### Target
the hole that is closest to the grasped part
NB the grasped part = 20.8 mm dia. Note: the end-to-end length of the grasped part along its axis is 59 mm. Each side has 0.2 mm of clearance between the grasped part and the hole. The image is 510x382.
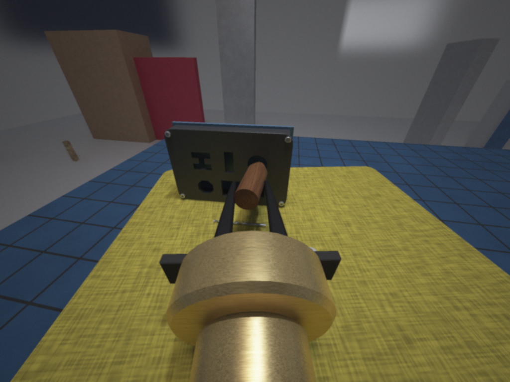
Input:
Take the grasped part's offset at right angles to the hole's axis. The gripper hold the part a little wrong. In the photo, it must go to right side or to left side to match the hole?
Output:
Left side
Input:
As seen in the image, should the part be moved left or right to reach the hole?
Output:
Left
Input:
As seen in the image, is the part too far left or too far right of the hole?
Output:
Too far right
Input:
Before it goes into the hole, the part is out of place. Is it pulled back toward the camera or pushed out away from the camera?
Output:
Pushed out
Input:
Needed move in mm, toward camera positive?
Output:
2.0 mm
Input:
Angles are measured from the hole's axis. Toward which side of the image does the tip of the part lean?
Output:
Right
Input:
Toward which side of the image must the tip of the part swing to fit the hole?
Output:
Left
